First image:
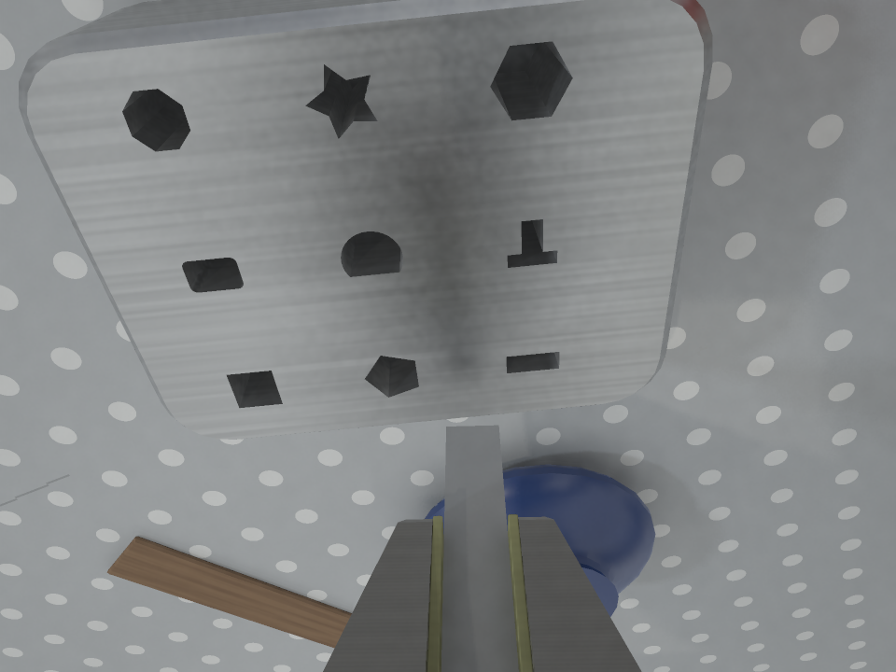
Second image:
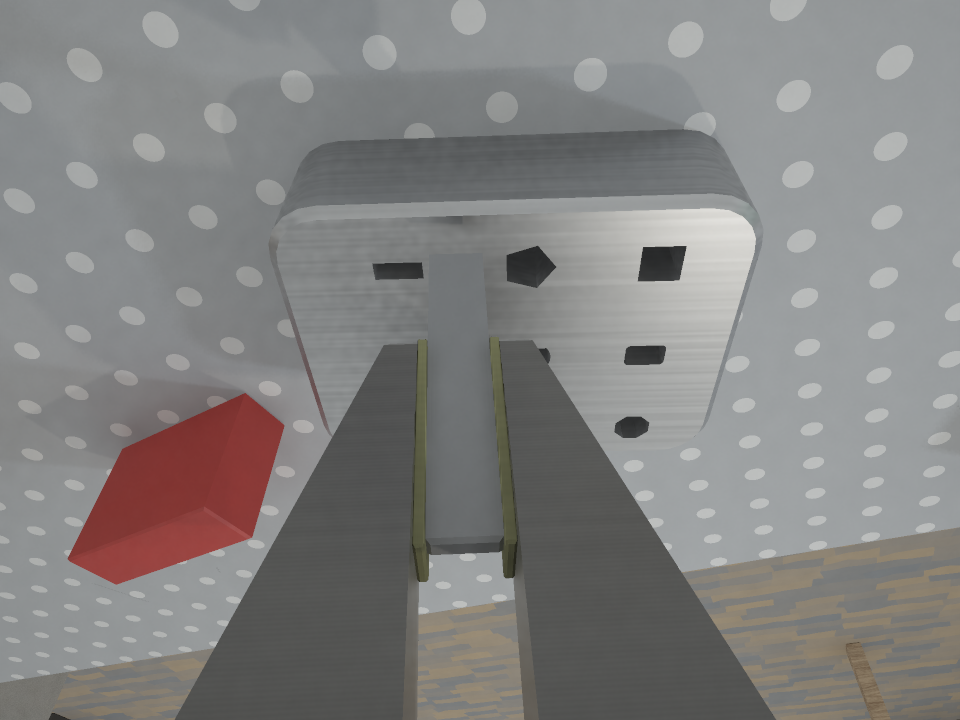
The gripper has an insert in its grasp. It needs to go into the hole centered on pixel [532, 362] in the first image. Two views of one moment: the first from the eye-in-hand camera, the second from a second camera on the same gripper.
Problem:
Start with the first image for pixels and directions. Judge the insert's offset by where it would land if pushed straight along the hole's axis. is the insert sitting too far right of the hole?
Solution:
no

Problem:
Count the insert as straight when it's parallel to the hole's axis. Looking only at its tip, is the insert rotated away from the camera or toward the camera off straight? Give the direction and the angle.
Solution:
Away from the camera, 2°

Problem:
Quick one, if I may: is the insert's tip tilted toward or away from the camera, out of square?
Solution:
Away

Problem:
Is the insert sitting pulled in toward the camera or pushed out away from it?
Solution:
Pushed out away from the camera, 6.0 mm.

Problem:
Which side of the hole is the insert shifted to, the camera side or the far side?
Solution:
The far side, 6.0 mm.

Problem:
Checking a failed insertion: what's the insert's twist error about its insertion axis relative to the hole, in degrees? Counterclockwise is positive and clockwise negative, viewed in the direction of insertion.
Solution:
-2°

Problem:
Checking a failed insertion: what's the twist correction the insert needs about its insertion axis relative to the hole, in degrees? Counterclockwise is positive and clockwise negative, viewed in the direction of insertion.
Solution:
2°

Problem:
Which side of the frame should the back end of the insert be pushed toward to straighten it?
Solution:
Right
